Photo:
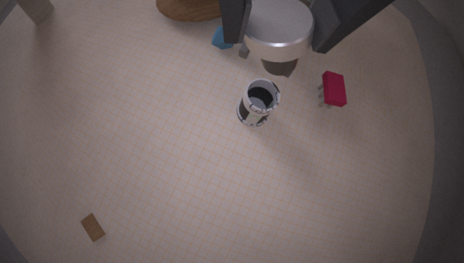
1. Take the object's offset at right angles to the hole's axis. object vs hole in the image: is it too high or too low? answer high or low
high
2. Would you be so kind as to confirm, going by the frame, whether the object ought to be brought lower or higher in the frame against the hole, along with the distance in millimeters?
Lower, 3.3 mm
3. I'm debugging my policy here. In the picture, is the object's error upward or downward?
Upward
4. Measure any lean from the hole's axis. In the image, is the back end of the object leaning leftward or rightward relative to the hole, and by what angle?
Leftward, 19°
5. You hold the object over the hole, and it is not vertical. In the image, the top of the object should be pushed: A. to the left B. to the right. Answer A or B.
B
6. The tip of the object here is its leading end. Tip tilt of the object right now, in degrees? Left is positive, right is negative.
-19°
